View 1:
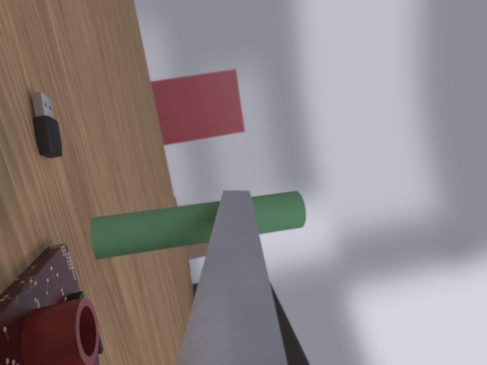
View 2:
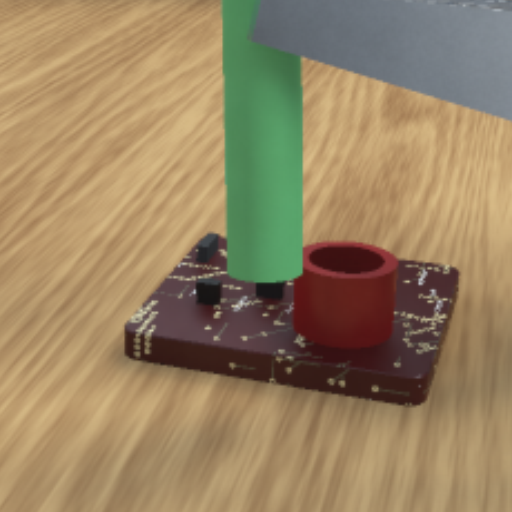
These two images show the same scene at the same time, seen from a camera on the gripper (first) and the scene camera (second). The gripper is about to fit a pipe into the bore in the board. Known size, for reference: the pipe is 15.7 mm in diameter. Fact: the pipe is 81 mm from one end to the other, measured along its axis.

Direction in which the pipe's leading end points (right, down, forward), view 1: [-0.97, 0.12, -0.21]
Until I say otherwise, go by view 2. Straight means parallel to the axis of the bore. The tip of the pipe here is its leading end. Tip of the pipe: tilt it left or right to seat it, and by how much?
Left by 3°
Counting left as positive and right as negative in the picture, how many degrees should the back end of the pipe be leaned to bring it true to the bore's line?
-3°
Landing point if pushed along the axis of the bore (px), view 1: (76, 241)
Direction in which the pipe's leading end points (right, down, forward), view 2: [0.05, 0.97, 0.25]
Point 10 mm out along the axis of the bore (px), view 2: (348, 218)
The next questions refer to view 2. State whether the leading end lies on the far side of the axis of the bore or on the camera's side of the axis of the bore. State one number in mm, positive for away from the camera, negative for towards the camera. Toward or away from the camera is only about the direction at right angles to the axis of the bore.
-26.7
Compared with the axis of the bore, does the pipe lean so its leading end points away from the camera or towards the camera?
Towards
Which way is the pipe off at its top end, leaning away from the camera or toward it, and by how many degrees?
Away from the camera, 5°
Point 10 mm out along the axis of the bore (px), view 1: (116, 323)
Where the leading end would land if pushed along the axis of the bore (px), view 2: (263, 301)
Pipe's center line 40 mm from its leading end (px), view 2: (262, 80)
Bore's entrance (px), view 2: (346, 259)
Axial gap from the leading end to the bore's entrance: 6.8 mm
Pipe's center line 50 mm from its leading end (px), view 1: (227, 219)
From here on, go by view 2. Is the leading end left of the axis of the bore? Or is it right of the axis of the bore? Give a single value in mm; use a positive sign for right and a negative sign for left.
-17.4
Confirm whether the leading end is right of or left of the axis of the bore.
Left
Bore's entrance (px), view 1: (88, 330)
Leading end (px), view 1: (95, 238)
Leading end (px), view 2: (264, 271)
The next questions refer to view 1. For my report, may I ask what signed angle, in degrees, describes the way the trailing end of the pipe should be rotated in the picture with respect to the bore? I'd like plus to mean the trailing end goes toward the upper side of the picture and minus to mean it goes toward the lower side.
+3°
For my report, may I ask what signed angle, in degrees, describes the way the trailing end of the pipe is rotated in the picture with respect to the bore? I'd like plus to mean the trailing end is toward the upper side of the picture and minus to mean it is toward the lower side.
-3°
